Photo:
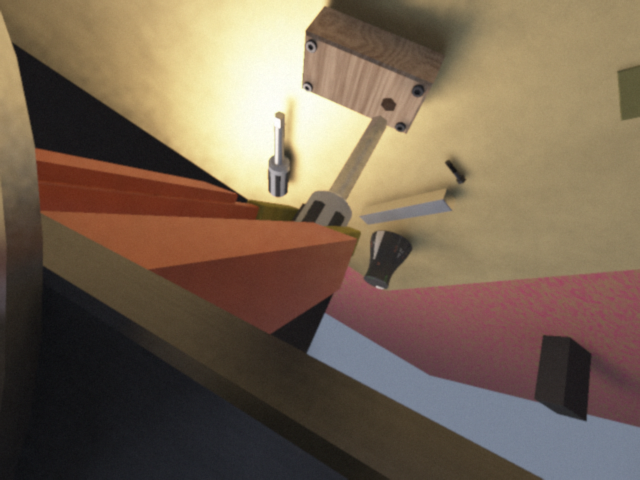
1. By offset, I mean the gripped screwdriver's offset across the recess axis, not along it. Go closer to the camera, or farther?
Farther.

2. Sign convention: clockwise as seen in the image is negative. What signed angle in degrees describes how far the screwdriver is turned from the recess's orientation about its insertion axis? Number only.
15

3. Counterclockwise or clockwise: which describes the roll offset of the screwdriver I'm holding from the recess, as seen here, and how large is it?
Counterclockwise, 15°.

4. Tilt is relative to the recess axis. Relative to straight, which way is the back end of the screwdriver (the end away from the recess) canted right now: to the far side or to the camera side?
Camera side

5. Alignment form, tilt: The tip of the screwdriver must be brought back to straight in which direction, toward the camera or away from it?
The tip must be brought back 3° toward the camera.

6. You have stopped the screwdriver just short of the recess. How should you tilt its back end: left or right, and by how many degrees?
Right, 2°

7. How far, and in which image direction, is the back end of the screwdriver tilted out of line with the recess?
2° to the left
